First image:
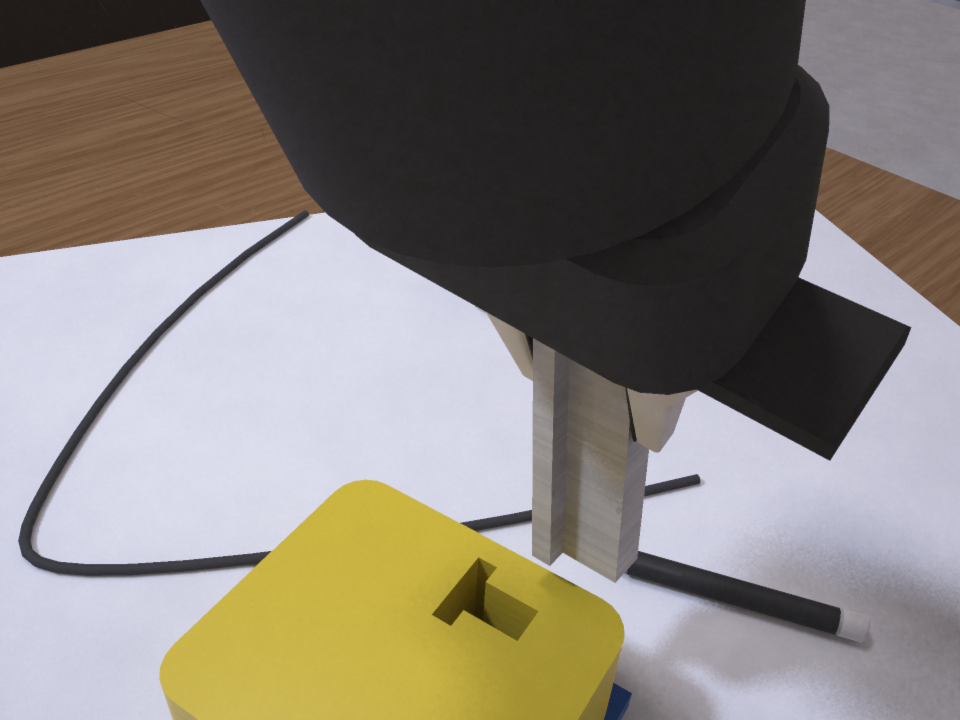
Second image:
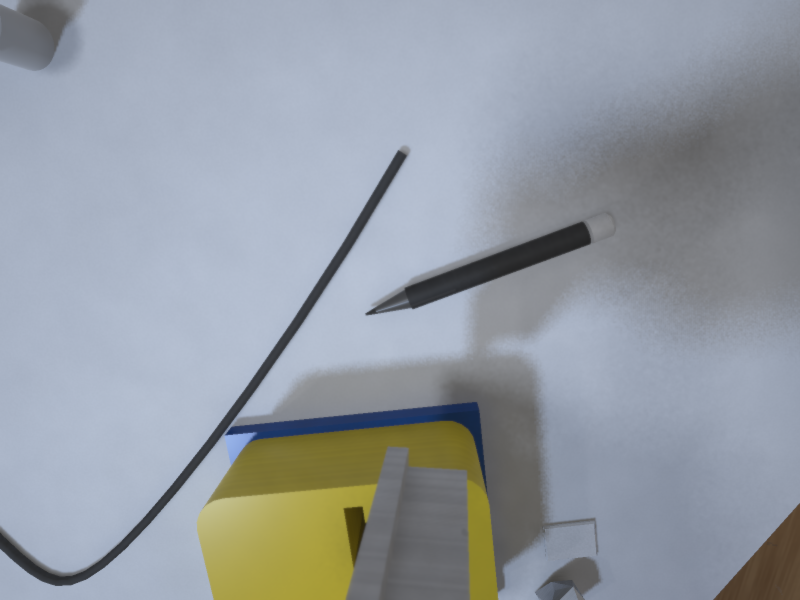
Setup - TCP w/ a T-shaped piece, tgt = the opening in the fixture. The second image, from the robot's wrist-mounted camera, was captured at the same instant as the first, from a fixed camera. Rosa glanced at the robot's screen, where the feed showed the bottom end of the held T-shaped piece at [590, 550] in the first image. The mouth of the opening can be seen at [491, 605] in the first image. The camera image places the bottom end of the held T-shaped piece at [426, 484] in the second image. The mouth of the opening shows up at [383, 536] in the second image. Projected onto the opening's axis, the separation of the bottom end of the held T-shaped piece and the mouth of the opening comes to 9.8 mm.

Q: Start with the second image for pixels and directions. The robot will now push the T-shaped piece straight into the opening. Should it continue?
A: No. Tilt the T-shaped piece's rear end 5.0° right, pivoting on its tip. Turn it 7.0° counterclockwise, as seen from its rear end. Shift the T-shaped piece 12 mm left and 25 mm away from the camera. Then guide it straight in.
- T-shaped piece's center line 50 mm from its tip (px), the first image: [600, 400]
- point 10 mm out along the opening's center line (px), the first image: [493, 581]
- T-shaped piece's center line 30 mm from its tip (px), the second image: [417, 564]
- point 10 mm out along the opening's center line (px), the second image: [381, 559]
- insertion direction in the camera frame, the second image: [0.03, -0.22, 0.98]
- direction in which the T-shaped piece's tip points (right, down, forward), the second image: [0.12, -0.22, 0.97]
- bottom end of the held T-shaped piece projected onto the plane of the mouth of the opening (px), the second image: [426, 465]
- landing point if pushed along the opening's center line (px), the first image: [586, 573]
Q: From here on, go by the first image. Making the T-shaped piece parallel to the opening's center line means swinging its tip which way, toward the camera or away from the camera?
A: away
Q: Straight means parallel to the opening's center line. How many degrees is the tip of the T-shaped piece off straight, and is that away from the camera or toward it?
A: 2.2°, toward the camera
